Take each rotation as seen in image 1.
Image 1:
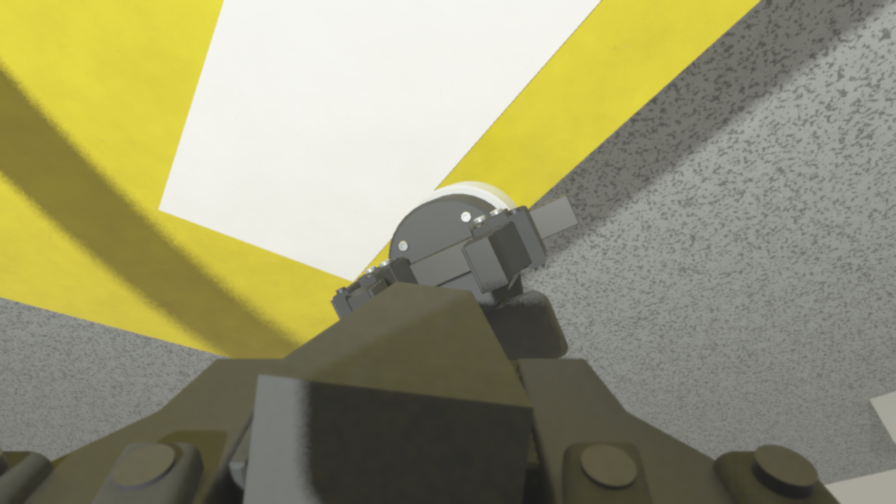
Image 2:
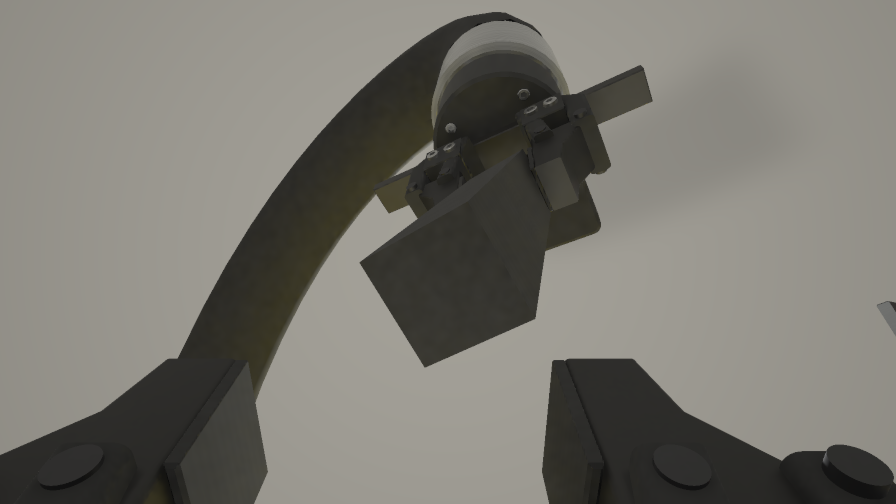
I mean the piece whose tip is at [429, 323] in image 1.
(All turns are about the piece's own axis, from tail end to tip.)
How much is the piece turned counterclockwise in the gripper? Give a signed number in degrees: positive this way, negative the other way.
-7
